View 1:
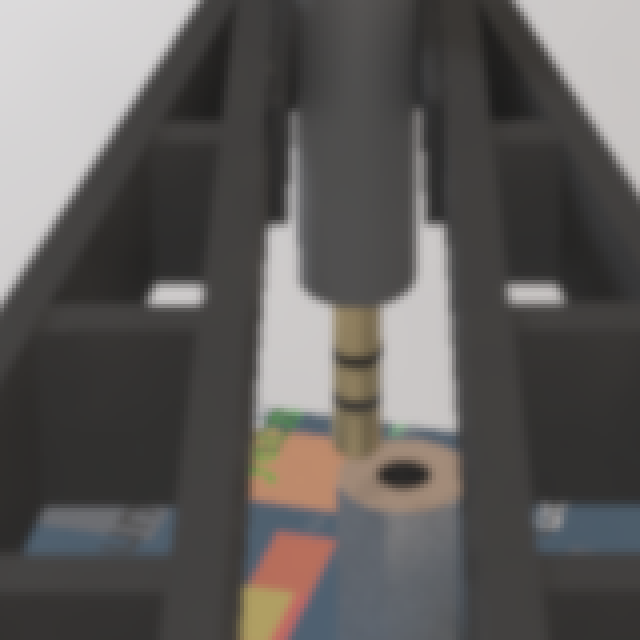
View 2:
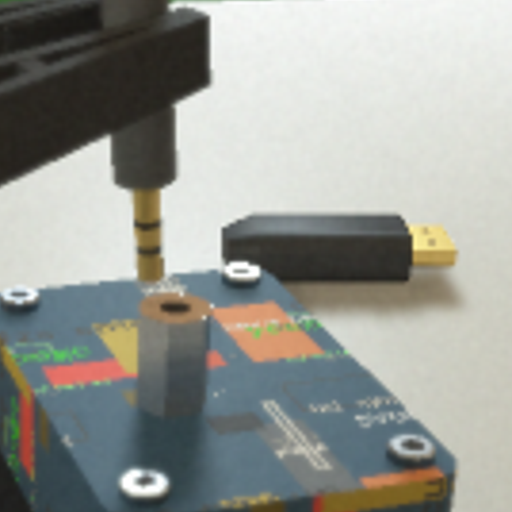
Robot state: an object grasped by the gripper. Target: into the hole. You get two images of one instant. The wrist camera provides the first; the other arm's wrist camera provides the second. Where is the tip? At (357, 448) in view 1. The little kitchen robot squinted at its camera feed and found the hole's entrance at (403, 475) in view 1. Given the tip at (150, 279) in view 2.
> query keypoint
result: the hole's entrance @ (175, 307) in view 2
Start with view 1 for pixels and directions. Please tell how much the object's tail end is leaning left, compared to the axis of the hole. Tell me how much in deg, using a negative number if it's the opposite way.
-1
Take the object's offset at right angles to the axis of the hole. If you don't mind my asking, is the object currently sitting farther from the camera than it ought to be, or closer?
closer
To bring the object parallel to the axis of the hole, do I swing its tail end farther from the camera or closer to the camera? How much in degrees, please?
6 degrees farther
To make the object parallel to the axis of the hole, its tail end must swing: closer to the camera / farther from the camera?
farther
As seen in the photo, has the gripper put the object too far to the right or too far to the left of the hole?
It has put it too far to the left.
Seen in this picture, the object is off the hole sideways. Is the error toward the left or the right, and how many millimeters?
Toward the left, 3 mm
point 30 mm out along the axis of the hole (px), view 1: (400, 76)
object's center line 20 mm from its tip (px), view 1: (357, 197)
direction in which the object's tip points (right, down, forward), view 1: [0.00, 0.94, 0.33]
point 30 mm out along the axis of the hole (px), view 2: (185, 77)
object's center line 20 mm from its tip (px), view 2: (142, 132)
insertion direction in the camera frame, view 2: [-0.01, 0.88, 0.48]
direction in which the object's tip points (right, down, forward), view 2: [0.08, 0.84, 0.54]
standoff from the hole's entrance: 3 mm
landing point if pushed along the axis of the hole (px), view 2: (149, 301)
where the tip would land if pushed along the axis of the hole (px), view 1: (357, 489)
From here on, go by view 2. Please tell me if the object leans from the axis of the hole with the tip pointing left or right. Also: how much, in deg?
5 degrees right
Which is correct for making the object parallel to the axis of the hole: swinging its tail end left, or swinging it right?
right
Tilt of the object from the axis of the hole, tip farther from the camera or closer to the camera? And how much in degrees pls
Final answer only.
4 degrees farther
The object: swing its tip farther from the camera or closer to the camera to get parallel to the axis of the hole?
closer
